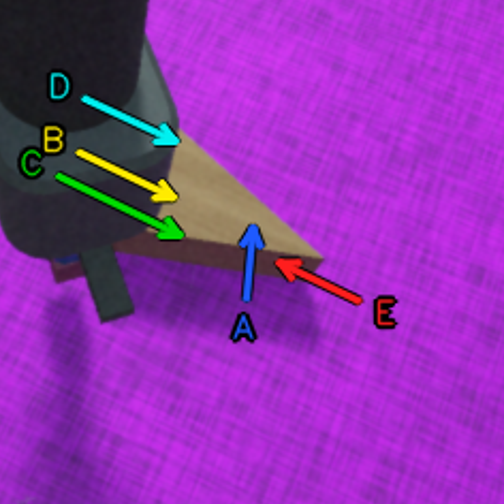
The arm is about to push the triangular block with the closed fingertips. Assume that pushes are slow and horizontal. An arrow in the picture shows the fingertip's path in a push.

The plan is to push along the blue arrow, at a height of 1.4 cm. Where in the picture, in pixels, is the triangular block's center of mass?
[191, 211]

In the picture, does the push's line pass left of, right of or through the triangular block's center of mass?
Right of it

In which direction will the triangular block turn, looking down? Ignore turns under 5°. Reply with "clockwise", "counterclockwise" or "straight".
counterclockwise
